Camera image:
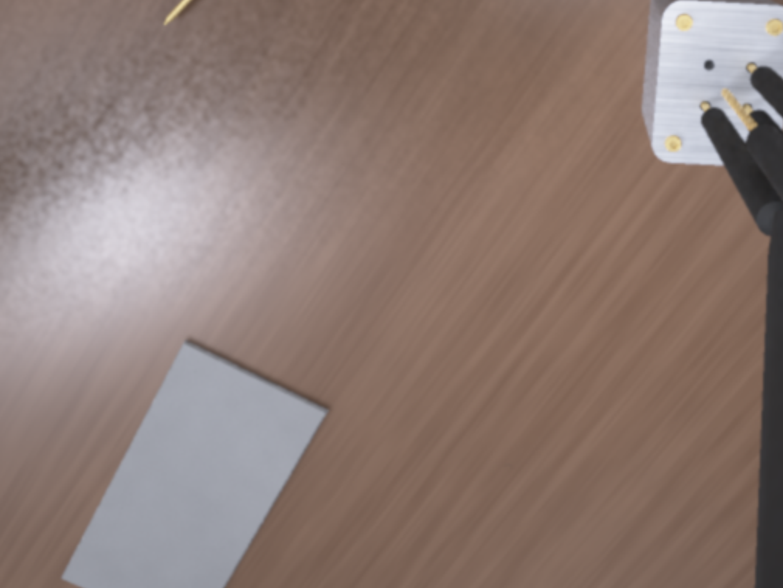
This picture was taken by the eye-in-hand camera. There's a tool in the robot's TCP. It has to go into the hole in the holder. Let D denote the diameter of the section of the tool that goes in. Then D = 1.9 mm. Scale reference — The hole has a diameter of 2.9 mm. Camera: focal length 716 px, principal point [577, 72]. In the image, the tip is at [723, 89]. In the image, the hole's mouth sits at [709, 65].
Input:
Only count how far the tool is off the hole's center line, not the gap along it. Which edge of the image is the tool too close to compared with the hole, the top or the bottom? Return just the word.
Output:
bottom
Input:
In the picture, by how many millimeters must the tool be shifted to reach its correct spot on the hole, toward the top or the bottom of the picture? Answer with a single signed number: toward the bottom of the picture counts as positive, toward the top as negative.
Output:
-1.0 mm
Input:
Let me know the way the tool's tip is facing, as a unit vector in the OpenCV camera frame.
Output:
[0.00, -0.23, 0.97]
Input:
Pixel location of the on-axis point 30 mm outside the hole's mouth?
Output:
[733, 95]
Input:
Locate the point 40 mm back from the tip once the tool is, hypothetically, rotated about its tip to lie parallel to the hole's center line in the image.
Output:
[766, 146]
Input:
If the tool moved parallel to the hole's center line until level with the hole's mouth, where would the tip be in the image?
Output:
[707, 68]
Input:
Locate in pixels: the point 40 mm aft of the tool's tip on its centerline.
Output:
[767, 146]
